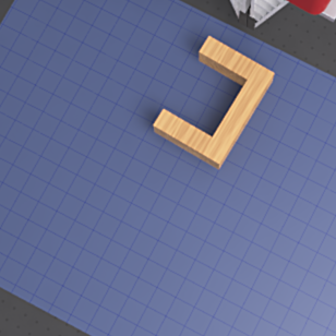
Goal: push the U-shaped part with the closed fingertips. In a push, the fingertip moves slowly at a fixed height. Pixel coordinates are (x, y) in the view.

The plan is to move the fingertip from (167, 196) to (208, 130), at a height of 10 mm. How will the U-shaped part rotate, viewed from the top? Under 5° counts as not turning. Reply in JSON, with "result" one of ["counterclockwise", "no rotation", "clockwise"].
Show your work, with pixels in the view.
In the view, it goes mostly up.
The center of mass is at (221, 107).
The push's line passes through the center of mass.
Pushing up, through the center of mass, slides it with almost no turn.
Answer: {"result": "no rotation"}
